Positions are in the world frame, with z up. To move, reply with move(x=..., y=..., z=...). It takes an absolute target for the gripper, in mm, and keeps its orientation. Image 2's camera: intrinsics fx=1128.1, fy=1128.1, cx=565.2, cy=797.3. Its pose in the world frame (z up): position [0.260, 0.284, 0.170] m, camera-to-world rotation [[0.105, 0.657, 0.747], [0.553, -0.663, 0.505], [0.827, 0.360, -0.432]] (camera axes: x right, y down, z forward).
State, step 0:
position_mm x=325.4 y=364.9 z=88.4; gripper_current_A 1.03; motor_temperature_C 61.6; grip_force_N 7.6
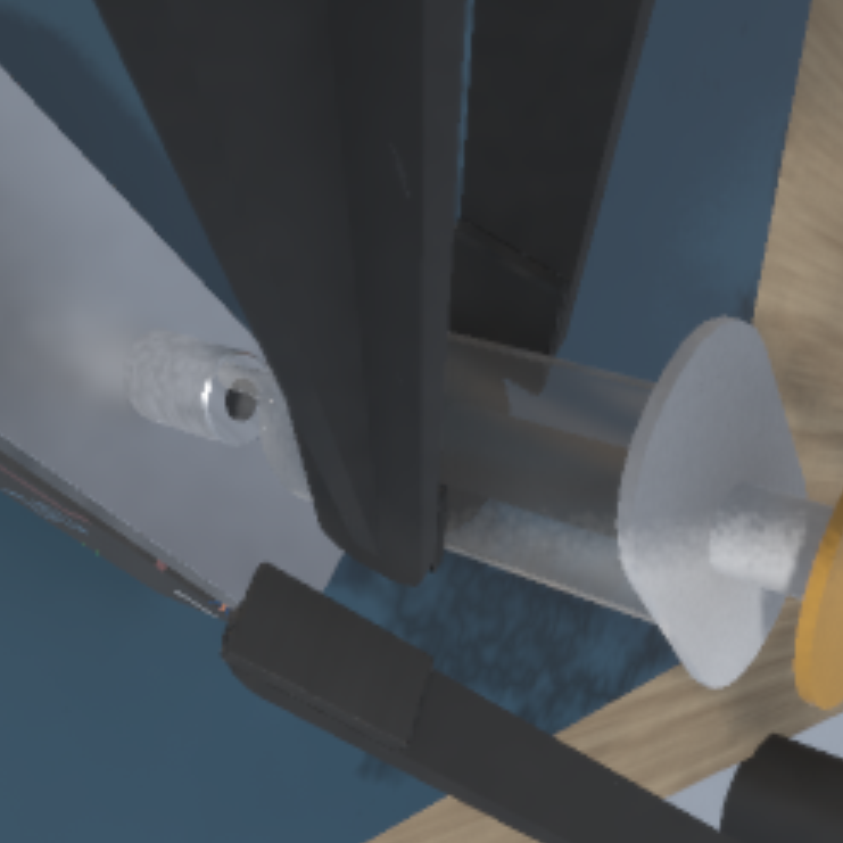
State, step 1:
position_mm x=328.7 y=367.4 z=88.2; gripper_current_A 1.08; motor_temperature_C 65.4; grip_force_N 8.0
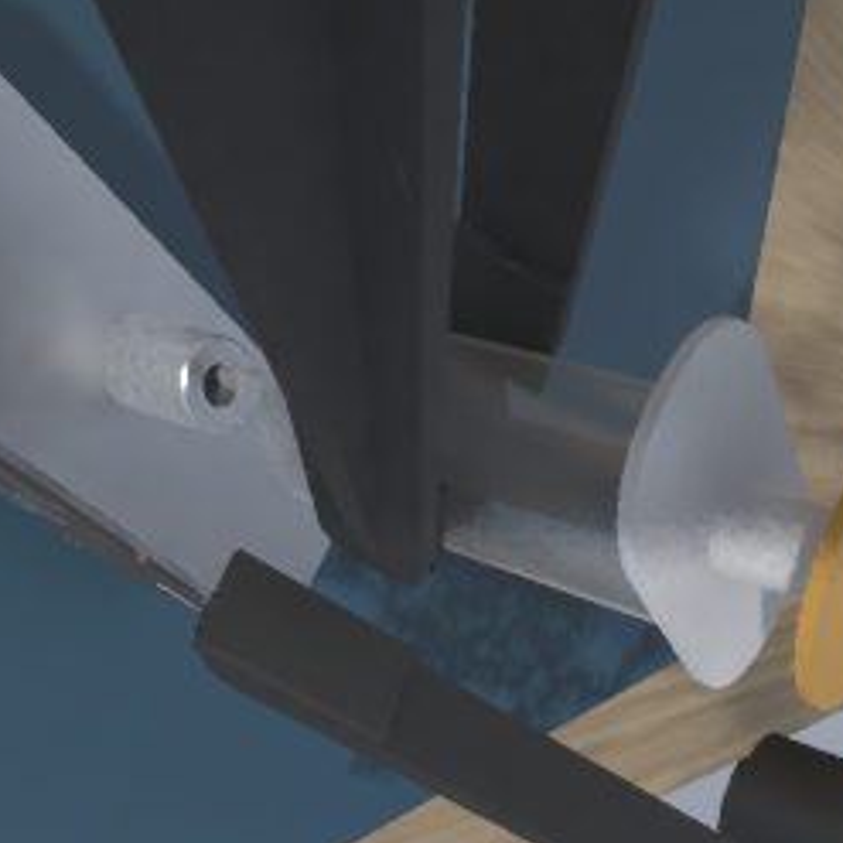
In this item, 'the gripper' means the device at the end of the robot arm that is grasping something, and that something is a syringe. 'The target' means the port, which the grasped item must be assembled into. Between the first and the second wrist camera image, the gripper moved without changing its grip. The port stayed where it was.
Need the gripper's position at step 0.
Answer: x=325.4 y=364.9 z=88.4
